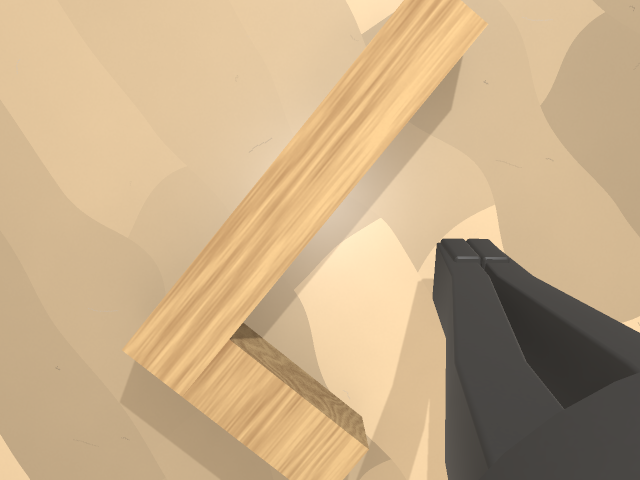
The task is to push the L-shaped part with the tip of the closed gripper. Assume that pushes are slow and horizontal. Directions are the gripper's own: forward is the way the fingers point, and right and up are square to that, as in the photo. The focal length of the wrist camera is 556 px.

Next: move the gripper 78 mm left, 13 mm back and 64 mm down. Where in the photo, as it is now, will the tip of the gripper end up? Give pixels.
(206, 476)

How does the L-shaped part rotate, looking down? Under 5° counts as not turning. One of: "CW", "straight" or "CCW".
CW

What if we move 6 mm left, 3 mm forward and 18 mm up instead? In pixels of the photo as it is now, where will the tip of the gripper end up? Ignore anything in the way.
(444, 212)

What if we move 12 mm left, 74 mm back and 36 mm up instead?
(526, 217)

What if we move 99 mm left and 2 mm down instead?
(135, 274)
